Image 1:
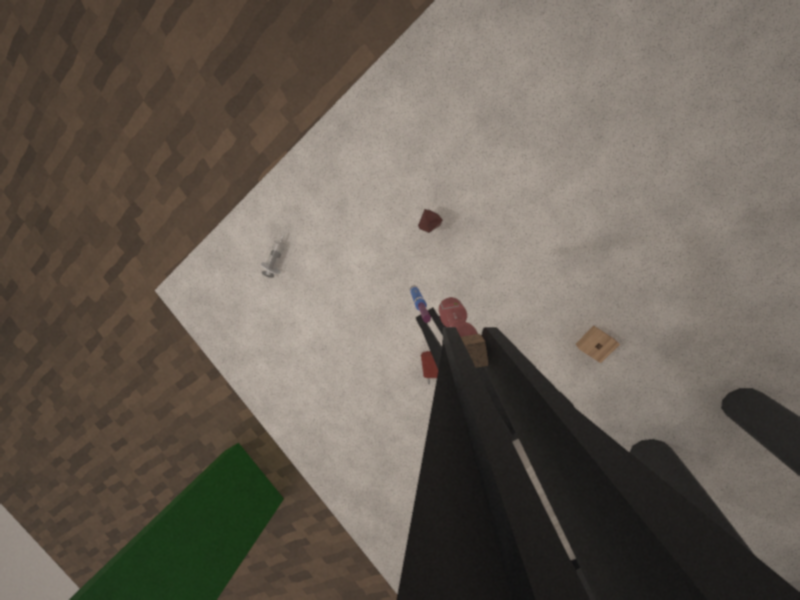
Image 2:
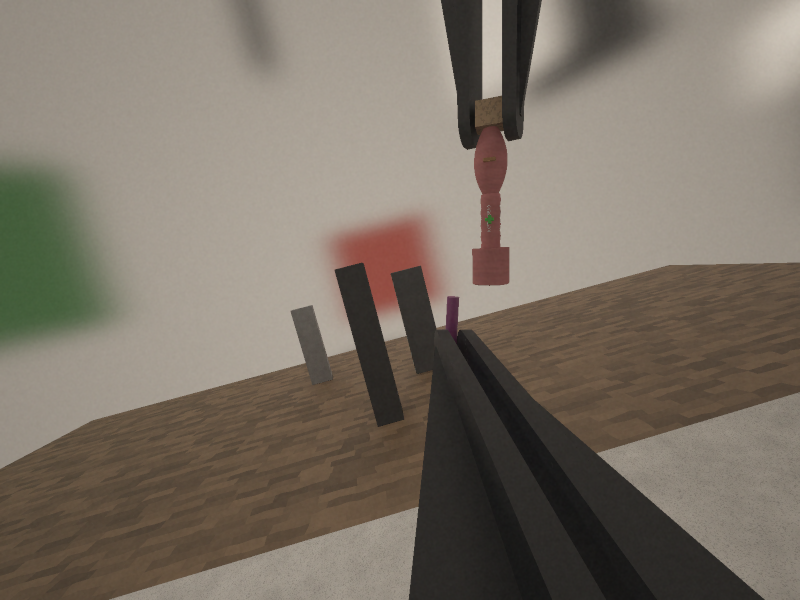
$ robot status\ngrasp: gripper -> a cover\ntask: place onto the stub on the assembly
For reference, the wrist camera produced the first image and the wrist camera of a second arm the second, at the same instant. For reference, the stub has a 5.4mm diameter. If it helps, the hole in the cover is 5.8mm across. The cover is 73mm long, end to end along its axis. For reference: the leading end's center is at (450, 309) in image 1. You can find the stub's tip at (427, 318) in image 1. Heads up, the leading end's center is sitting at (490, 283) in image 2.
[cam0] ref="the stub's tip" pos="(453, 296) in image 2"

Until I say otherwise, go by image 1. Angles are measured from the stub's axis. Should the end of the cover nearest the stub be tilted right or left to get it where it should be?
left
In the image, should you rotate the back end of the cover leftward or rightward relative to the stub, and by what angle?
Rightward, 3°
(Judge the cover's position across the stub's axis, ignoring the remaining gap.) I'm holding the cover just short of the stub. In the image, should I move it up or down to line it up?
down
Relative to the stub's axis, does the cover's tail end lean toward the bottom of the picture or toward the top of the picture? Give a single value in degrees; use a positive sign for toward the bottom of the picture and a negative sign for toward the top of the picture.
4
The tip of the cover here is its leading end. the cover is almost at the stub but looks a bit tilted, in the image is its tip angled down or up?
its tip is angled up.
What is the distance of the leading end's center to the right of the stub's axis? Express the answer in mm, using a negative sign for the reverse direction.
14
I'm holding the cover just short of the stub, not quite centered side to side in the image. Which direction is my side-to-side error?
Rightward.
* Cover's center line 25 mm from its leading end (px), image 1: (456, 320)
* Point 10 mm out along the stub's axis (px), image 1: (428, 322)
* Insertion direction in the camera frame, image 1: [-0.02, -0.17, 0.98]
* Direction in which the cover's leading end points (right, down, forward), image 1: [0.03, -0.23, 0.97]
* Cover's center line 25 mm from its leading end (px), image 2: (490, 225)
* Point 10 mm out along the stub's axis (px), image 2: (454, 274)
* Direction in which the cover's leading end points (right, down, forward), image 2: [0.05, 0.98, 0.17]
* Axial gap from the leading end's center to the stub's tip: 7 mm
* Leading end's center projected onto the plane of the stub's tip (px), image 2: (489, 297)
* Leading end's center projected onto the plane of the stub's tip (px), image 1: (448, 307)
